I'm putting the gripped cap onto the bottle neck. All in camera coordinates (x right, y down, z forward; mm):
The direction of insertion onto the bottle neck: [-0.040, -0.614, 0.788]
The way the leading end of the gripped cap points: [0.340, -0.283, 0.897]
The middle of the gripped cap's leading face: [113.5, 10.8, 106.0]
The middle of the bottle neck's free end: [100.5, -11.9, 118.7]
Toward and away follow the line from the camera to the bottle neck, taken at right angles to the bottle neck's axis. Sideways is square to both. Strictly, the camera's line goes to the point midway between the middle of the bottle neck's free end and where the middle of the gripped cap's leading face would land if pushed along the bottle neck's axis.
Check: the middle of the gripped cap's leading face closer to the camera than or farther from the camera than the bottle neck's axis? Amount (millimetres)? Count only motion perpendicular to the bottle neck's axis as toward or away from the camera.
15.6 mm farther
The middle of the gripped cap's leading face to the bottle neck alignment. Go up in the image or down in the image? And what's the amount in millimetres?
2.2 mm up
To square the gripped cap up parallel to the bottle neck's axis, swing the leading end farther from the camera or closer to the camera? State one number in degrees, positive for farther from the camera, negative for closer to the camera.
-30
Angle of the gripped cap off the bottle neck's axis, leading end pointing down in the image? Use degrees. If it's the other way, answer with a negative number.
5
